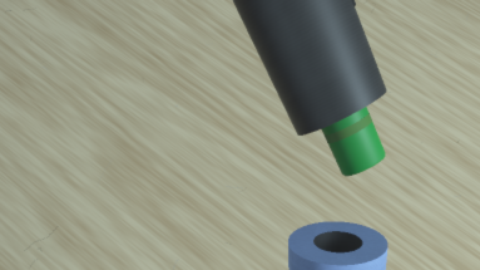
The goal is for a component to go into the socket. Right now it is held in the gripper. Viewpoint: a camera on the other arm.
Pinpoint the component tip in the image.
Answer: (364, 165)
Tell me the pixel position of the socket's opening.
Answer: (338, 241)
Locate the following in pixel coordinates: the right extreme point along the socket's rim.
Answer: (362, 242)
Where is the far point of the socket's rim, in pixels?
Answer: (339, 231)
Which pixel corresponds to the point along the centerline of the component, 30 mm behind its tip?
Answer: (307, 35)
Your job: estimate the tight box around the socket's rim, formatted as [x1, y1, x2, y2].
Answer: [313, 231, 362, 252]
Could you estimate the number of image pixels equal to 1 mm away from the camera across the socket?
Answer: 1.7
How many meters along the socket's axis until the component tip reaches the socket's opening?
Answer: 0.019 m
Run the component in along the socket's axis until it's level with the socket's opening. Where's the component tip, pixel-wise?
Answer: (359, 238)
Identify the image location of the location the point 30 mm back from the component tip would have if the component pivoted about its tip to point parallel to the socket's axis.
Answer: (373, 21)
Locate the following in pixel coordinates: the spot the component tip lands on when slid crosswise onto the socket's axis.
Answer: (340, 167)
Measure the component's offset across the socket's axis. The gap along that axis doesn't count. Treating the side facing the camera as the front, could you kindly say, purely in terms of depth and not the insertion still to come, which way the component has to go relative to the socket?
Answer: Toward the front
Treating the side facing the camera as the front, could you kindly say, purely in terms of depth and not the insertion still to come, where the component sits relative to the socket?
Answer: Behind it
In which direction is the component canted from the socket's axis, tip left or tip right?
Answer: Right
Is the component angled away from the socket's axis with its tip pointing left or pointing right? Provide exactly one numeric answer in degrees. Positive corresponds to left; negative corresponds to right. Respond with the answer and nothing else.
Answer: -27
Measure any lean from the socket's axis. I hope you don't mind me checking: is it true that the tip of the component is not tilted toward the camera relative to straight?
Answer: No
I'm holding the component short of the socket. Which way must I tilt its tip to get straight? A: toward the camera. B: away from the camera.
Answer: B
